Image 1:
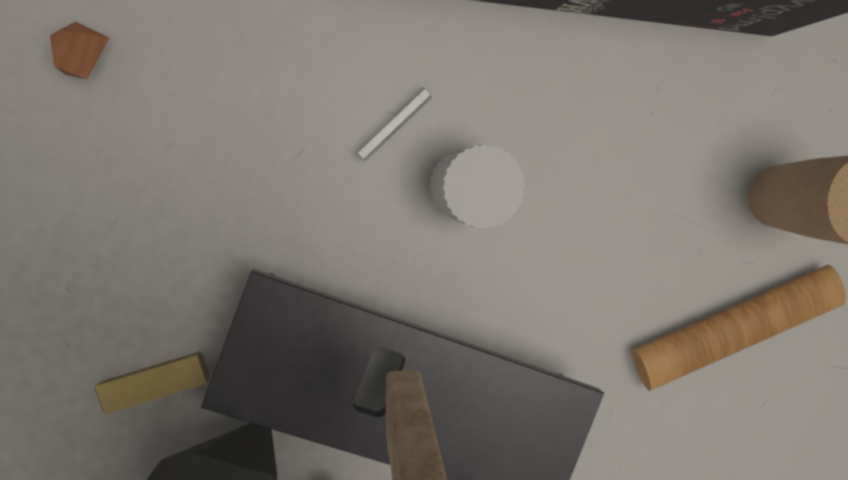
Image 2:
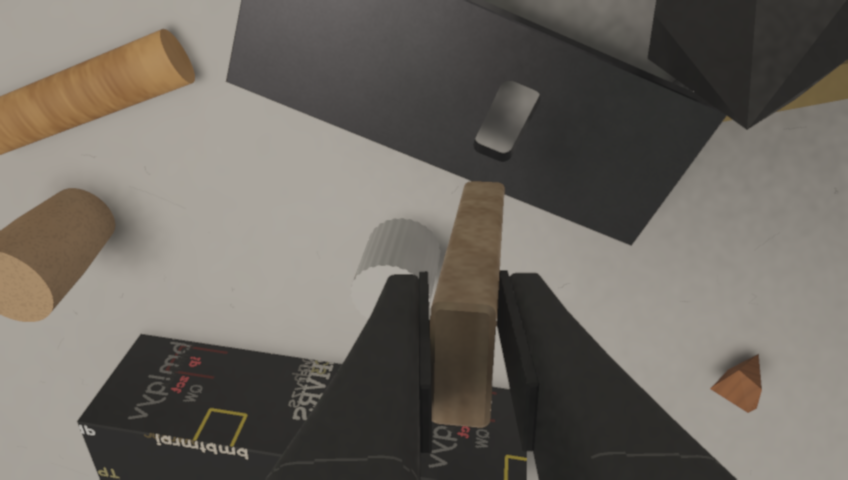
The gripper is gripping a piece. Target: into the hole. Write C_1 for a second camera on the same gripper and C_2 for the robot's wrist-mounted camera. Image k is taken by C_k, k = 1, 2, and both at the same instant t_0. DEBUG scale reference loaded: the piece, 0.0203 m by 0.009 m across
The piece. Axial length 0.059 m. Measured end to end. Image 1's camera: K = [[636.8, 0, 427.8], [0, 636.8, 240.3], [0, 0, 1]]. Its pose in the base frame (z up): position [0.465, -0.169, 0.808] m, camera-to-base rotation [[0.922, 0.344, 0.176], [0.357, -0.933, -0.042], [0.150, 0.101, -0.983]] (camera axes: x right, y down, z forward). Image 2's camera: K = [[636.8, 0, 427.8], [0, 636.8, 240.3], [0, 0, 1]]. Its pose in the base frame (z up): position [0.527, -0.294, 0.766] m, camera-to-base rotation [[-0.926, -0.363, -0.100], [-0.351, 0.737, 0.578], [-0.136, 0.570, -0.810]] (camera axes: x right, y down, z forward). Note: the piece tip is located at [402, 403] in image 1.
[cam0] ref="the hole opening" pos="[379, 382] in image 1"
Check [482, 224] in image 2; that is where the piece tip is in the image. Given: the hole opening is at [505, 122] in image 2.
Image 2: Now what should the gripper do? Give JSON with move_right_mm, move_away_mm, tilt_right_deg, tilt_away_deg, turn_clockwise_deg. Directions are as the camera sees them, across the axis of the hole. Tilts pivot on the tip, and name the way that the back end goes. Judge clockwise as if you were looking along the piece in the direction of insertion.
{"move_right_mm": 3.0, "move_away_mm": -7.3, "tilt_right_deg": 0, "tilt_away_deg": 13, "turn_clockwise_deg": 22}
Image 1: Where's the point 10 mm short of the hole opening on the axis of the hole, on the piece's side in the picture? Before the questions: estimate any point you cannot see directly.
[381, 392]
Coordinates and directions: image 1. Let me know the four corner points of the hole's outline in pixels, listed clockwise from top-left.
[375, 344], [407, 355], [383, 419], [350, 409]
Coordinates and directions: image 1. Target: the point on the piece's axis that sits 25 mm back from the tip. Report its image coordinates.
[414, 465]
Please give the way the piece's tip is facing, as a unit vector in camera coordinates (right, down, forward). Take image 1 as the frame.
[-0.14, -0.33, 0.93]
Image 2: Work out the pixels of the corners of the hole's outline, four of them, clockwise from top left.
[504, 77], [544, 94], [507, 164], [470, 149]
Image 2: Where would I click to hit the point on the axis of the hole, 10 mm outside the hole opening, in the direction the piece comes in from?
[504, 139]
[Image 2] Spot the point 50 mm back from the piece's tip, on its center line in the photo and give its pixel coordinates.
[465, 336]
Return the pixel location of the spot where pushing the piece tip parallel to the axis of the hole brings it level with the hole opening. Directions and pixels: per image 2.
[492, 146]
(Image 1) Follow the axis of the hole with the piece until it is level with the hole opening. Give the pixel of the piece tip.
[389, 360]
